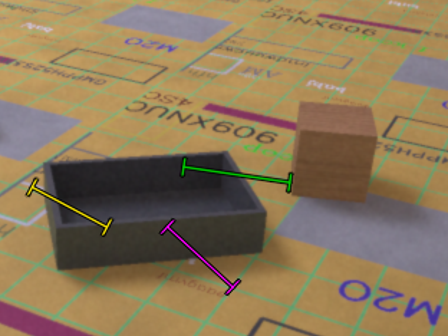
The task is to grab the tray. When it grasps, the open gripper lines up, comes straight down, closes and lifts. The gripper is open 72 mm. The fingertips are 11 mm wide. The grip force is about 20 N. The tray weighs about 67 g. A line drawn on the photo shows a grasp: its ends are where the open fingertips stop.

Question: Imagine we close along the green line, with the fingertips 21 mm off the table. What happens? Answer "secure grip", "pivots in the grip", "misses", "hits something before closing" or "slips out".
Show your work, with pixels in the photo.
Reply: Open fingertips: (183, 166) and (289, 182)
Way in: a finger hits the tray at (171, 154).
Answer: hits something before closing
